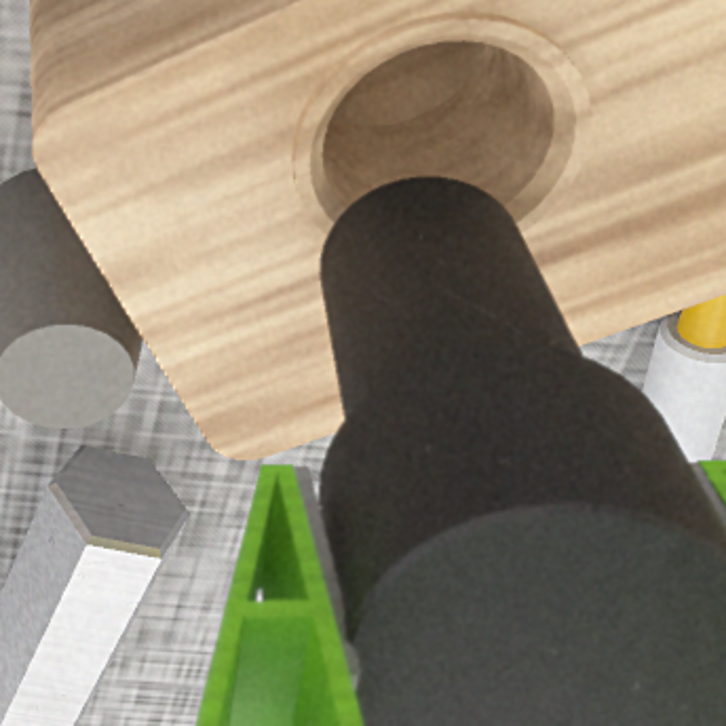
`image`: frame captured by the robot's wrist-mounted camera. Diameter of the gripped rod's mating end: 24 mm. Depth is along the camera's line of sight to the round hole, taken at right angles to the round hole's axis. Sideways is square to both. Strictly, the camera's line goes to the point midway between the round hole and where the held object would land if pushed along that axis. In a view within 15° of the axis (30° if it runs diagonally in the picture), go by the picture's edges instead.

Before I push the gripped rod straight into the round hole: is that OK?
No. Tilt the gripped rod's rear end 13° to the far side, pivoting on its leading end. Shift the gripped rod 8 mm right and 12 mm to the near side. Then slide it straight in.
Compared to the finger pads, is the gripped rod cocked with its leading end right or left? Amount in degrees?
Right, 7°
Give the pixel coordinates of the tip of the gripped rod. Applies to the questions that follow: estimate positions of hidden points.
(418, 260)
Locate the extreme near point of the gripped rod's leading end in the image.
(387, 192)
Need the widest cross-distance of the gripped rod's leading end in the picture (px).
170 px
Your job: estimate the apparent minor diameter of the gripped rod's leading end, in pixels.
145 px
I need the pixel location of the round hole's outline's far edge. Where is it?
(476, 231)
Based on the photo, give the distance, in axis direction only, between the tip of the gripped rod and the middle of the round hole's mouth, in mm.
3 mm
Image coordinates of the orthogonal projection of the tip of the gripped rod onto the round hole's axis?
(447, 162)
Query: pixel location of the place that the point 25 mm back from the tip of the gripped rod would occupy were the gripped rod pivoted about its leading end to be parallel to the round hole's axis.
(479, 405)
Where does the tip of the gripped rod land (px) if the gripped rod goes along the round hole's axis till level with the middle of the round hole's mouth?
(413, 247)
